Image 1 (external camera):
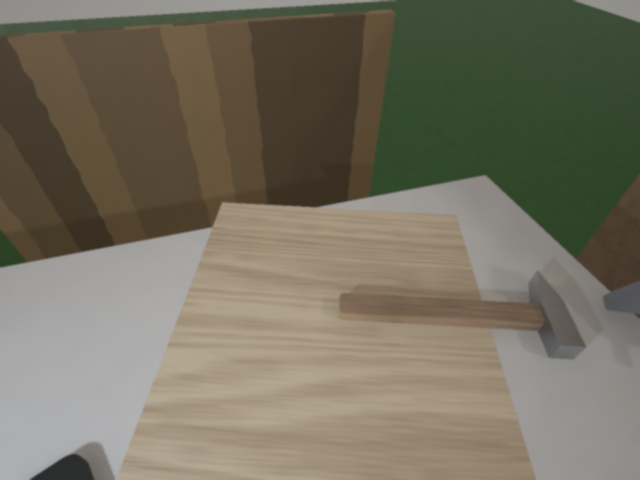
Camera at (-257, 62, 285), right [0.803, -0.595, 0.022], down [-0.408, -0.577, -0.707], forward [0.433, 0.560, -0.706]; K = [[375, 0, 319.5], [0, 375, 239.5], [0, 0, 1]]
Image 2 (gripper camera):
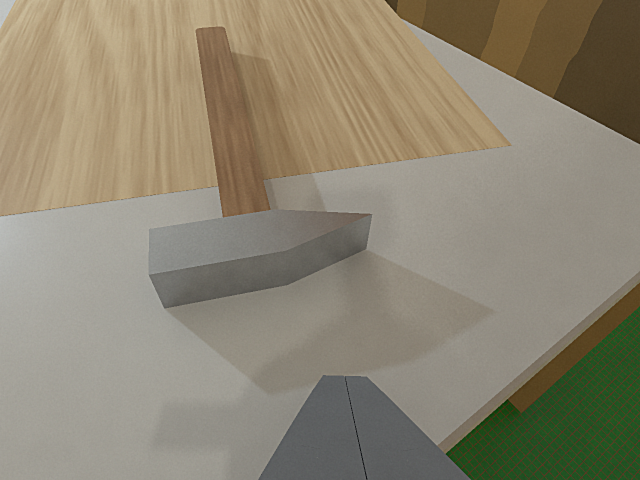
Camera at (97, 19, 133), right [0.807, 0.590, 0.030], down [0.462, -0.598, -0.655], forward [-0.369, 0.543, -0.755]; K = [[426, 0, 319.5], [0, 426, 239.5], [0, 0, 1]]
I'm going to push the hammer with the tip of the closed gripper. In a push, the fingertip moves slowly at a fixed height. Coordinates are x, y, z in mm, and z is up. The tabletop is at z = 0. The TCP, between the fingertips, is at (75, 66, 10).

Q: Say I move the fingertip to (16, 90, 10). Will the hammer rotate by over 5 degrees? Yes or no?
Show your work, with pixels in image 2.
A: The push goes from (344, 382) to (250, 243).
In image 2, it goes mostly up.
The center of mass is at (243, 229).
The push's line passes through the center of mass.
Pushing up, through the center of mass, slides it with almost no turn.
Answer: No

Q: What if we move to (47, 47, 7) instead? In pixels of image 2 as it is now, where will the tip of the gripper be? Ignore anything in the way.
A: (231, 381)
